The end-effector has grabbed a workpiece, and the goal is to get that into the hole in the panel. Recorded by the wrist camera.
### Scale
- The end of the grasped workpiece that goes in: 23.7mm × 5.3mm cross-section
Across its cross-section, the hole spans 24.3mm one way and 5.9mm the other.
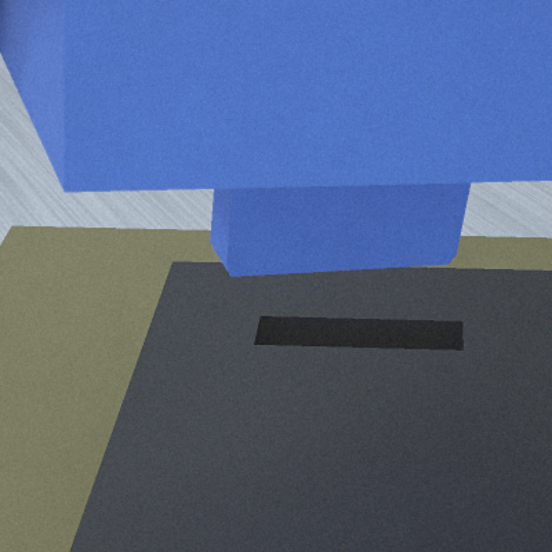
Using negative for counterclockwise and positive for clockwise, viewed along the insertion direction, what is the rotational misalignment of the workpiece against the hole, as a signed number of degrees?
-25°
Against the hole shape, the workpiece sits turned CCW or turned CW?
CCW
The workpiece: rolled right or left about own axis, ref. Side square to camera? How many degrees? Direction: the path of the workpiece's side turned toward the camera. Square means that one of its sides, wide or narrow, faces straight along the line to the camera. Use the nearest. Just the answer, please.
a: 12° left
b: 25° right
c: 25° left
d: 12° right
b
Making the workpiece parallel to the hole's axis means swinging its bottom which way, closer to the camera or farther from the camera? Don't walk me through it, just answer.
farther
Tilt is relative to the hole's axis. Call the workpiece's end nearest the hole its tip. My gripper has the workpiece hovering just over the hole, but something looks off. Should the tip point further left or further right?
Further right.
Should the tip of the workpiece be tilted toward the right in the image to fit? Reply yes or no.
yes
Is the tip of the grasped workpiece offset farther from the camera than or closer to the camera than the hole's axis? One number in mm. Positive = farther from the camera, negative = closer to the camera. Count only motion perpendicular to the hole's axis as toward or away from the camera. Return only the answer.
-14.4
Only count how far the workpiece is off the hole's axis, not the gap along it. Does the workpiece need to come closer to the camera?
No.
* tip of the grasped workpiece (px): (334, 258)
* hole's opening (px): (359, 332)
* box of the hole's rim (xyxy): [253, 316, 463, 350]
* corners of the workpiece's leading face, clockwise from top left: (215, 252), (427, 242), (448, 264), (231, 276)
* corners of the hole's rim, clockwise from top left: (260, 316), (462, 321), (463, 350), (253, 344)
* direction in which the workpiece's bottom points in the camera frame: [-0.14, 0.84, 0.52]
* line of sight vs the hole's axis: 55°
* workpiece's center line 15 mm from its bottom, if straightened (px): (331, 113)
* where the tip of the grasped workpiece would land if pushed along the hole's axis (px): (338, 410)
